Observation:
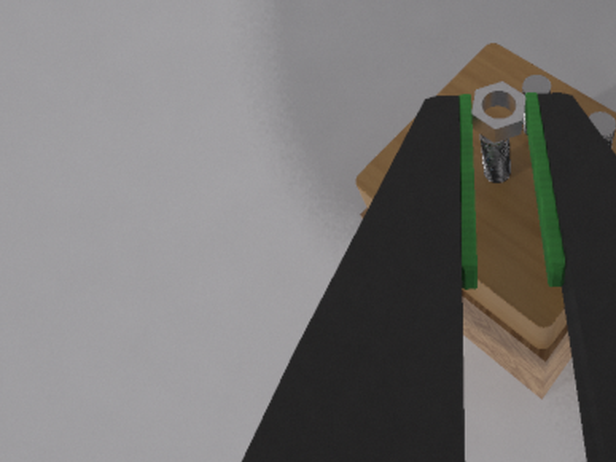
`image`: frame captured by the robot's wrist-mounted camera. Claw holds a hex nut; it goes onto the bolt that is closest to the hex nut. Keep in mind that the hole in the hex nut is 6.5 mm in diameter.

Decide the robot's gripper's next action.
Tilt the hex nut's rear end 4° to the left, pivoting on its leading end. Shift the hex nut 0.9 mm to the left and 1.1 mm toward the viewer. Then slide it straight on.
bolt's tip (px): (494, 132)
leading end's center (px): (497, 119)
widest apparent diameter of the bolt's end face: 29 px
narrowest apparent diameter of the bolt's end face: 25 px
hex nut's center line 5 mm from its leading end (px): (499, 105)
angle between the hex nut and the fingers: 73°
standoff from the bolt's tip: 2.7 mm
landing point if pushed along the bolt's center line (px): (498, 127)
